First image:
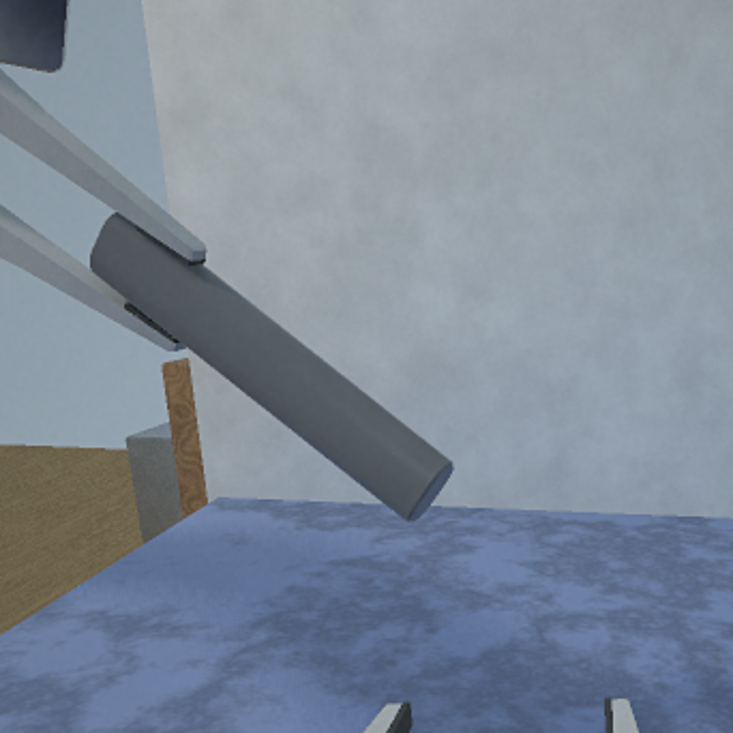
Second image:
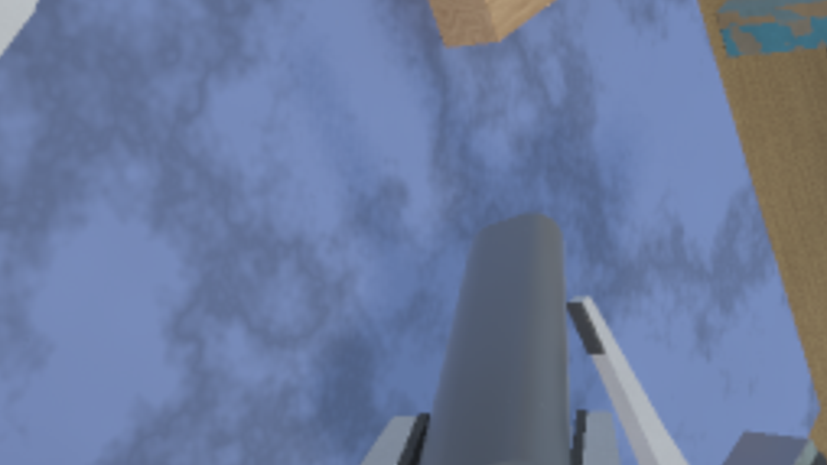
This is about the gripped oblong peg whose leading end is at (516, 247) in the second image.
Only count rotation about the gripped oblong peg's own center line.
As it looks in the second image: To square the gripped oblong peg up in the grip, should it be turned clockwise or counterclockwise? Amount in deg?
Clockwise, 16°
